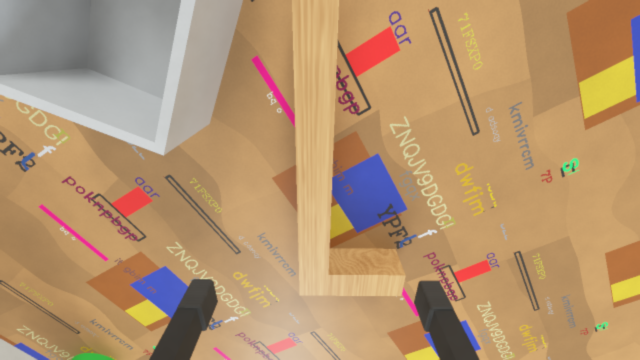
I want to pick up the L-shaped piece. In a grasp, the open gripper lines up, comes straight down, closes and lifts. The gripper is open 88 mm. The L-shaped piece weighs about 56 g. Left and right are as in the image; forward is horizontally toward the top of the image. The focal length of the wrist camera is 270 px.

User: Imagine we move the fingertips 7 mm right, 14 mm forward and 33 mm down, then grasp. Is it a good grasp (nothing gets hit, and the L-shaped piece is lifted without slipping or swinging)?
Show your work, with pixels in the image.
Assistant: Open fingertips: (246, 221) and (412, 222)
Their height above the table: 30 mm
Way in: clear.
Between the pads: nothing. They close 6 mm short of it.
Answer: No

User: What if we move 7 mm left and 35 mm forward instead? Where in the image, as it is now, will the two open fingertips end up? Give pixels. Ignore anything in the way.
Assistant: (183, 225) and (412, 226)

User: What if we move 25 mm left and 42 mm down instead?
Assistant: (196, 232) and (348, 233)

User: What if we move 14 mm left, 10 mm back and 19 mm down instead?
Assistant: (204, 274) and (373, 275)

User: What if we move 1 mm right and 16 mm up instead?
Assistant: (204, 324) and (431, 325)

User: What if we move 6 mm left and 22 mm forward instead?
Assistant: (191, 252) and (408, 254)

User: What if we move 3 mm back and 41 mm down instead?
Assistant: (241, 237) and (392, 238)

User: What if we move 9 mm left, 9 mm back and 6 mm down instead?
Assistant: (204, 294) and (390, 295)
